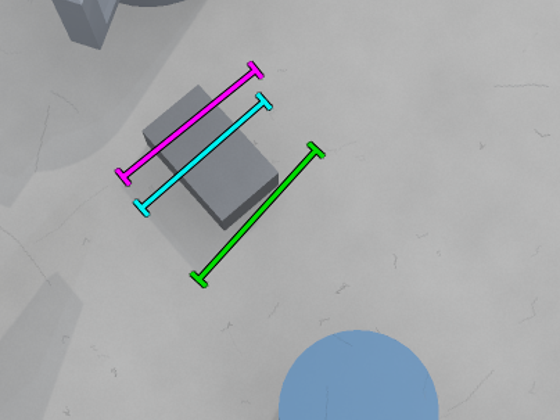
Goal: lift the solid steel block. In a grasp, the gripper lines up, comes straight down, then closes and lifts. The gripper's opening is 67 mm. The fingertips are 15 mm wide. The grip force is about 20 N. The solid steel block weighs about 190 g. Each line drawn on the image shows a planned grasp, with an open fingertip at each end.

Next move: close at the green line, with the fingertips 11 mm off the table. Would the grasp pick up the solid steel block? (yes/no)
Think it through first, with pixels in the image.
Open fingertips: (198, 279) and (316, 150)
Way in: clear.
The fingers overlap it by 8 mm from their tips.
They meet a corner or a slope.
That's too steep for friction to hold.
Answer: no
